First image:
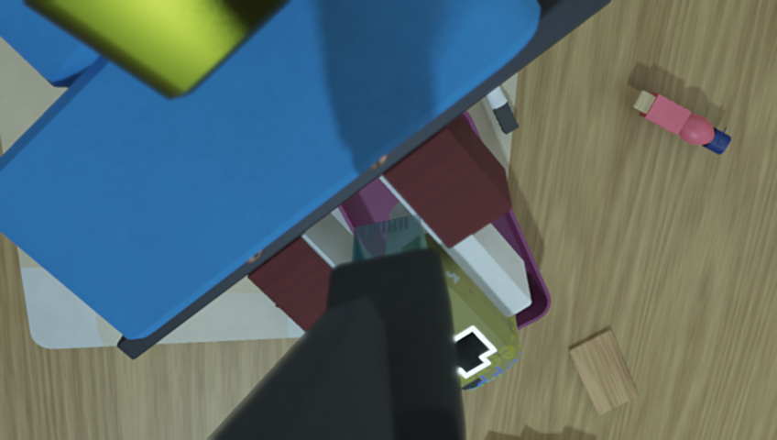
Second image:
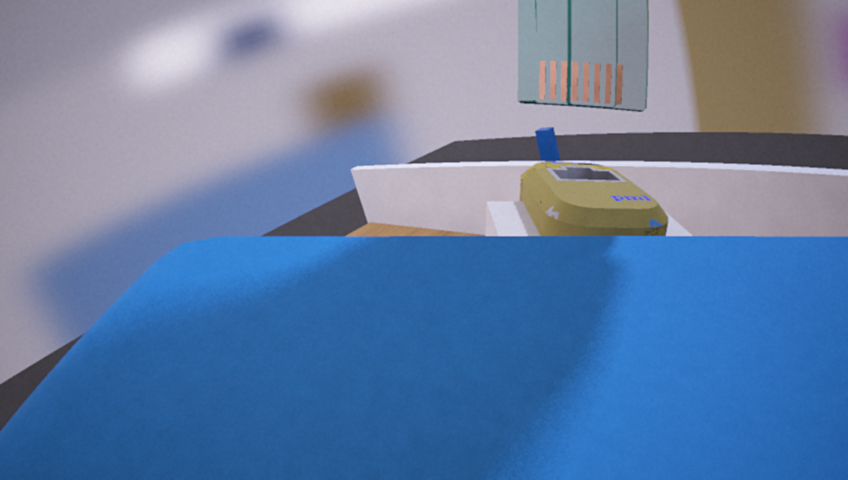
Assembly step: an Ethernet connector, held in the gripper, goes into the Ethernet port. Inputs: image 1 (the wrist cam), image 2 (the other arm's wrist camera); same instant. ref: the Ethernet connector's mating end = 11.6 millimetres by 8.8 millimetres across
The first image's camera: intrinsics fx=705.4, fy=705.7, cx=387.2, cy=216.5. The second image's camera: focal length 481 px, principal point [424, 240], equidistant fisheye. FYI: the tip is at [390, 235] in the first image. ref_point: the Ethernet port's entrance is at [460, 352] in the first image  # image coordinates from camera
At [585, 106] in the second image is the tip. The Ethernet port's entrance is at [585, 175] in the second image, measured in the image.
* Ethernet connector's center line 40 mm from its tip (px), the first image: [392, 406]
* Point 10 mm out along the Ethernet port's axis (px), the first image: [462, 383]
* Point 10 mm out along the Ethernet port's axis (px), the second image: [590, 122]
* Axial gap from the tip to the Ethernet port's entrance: 18 mm
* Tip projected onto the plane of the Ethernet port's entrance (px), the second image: [568, 273]
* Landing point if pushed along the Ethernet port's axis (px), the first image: [395, 190]
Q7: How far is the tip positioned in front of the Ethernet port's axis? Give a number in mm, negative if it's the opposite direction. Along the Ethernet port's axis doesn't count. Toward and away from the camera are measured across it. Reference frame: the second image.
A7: +43
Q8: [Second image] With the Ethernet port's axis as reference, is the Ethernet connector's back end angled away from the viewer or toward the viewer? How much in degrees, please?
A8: Away, 4.4°
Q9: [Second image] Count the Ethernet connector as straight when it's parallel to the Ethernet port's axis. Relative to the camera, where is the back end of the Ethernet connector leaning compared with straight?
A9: Away from the camera
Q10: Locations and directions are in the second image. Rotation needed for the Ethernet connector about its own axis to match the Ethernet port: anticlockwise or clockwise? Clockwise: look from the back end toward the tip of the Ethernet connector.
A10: Anticlockwise
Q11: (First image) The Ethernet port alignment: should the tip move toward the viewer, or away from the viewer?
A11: Away
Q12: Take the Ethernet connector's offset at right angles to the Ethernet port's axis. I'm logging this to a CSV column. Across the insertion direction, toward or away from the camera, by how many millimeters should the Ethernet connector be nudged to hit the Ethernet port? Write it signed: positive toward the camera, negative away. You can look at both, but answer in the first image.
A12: -41
